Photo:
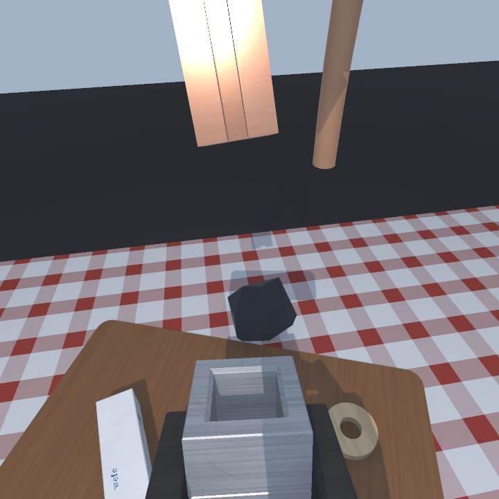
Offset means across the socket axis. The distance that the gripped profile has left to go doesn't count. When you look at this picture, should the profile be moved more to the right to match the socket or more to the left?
left

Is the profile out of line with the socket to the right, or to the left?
right

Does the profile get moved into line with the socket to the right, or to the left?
left

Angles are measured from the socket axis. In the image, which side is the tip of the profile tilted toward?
Right

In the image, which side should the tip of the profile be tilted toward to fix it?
Left

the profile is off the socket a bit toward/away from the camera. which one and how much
away, 5.7 mm

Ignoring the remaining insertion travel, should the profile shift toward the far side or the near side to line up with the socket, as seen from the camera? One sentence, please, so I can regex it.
It should shift toward the near side.
